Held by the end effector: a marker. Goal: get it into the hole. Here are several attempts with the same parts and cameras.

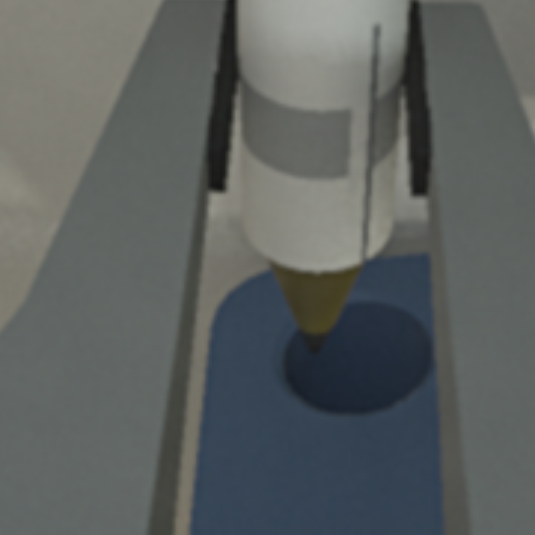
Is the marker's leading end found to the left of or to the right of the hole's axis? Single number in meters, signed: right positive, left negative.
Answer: -0.0045

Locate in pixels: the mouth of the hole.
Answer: [356, 350]

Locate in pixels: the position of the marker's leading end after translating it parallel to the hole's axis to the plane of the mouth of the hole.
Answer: [318, 364]

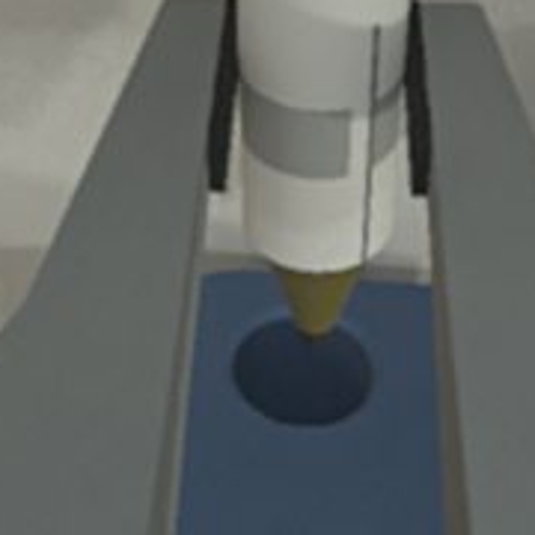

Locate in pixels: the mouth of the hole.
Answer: [304, 365]

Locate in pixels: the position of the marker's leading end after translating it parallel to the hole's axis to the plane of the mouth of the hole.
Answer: [301, 404]

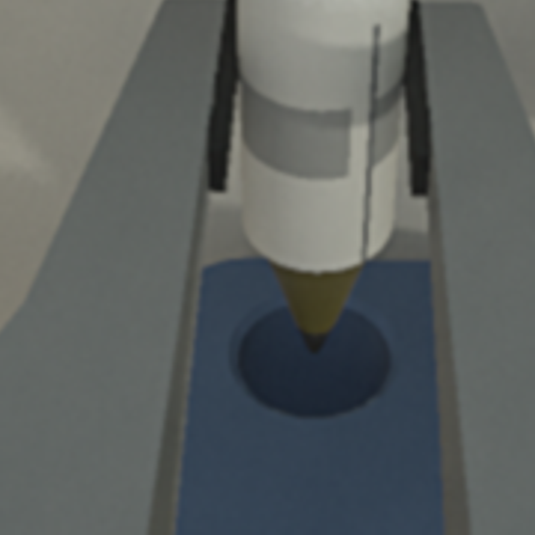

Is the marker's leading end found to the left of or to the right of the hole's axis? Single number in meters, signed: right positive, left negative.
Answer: 0.0000

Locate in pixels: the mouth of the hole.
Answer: [314, 352]

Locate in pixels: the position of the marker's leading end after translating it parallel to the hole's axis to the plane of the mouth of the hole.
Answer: [314, 352]

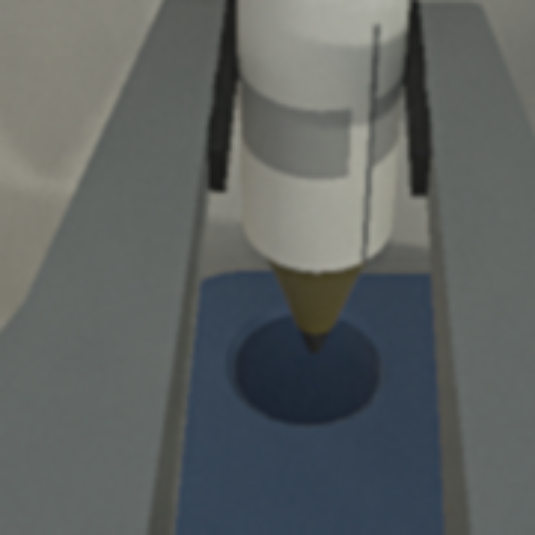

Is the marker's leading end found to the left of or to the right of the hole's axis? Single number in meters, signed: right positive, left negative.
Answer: +0.0007

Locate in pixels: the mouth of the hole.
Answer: [308, 362]

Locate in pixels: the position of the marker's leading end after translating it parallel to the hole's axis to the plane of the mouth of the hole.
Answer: [313, 381]

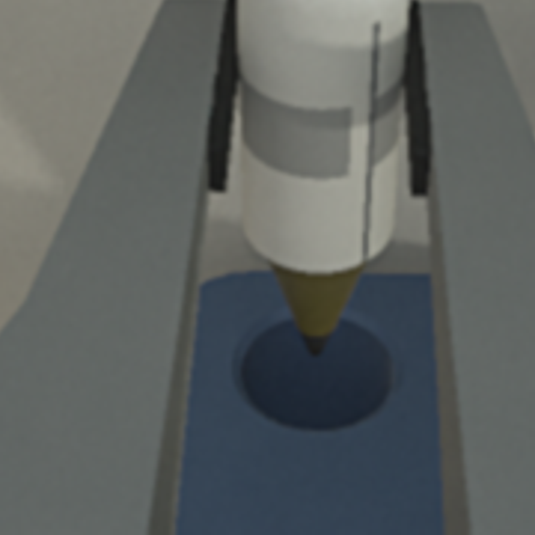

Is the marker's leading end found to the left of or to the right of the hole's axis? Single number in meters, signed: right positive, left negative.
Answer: -0.0003

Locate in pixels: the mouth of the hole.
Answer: [317, 365]

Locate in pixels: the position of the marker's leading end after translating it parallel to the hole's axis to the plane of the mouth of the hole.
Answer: [315, 362]

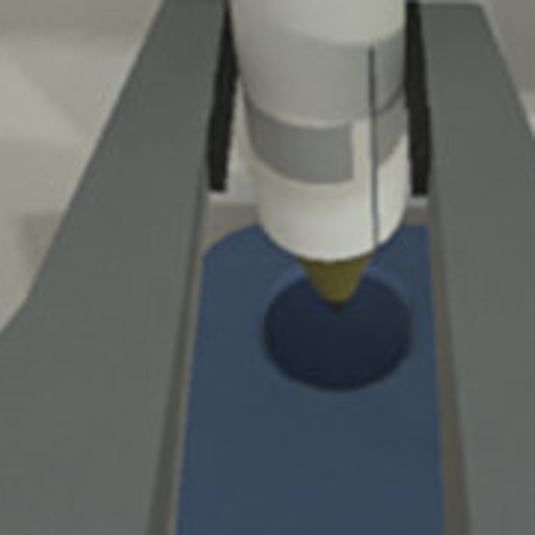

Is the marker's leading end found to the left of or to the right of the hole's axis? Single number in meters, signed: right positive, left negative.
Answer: -0.0001

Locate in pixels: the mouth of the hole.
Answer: [338, 323]

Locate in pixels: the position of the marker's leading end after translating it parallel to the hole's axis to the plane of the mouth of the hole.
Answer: [337, 309]

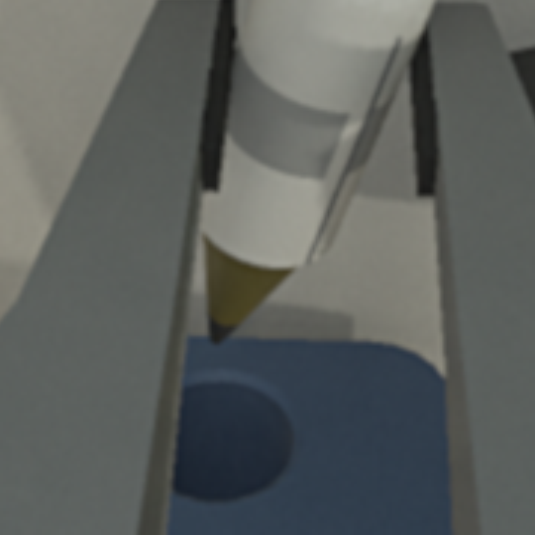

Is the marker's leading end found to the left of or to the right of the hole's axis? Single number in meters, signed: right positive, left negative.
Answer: +0.0005

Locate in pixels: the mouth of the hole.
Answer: [217, 434]

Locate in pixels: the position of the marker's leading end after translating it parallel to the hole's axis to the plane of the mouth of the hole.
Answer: [218, 388]

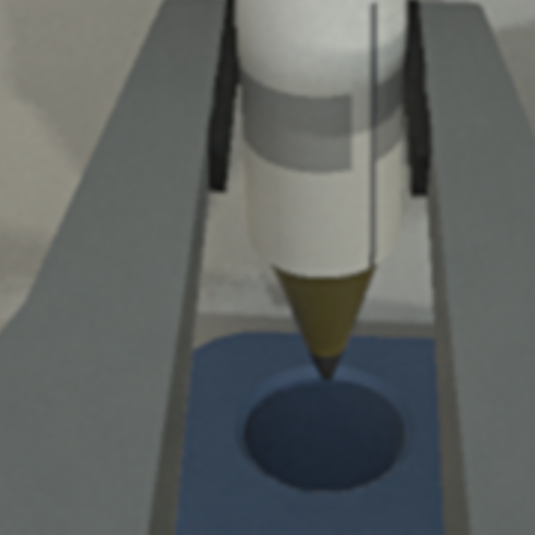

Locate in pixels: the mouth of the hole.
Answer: [324, 426]

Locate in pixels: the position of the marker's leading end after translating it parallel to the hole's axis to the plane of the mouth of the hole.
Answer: [326, 392]
